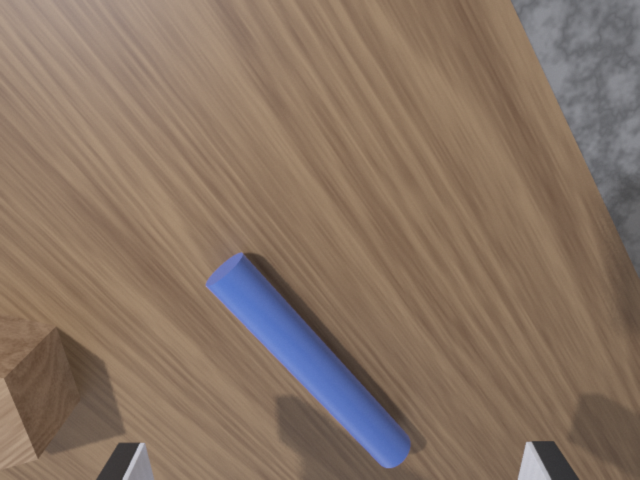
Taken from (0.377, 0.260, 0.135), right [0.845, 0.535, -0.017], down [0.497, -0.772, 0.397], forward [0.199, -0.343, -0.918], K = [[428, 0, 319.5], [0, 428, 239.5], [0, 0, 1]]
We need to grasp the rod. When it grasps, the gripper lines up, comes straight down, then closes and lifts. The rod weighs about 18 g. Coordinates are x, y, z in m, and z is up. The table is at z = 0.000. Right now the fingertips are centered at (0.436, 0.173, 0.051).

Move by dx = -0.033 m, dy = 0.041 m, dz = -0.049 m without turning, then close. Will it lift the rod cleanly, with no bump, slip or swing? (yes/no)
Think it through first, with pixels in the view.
Open fingertips: (166, 231) and (470, 226)
Their height above the table: 0.002 m
Way in: clear.
The fingers overlap it by 0.013 m from their tips.
They only catch its edge, so the first finger pushes it aside.
Answer: no
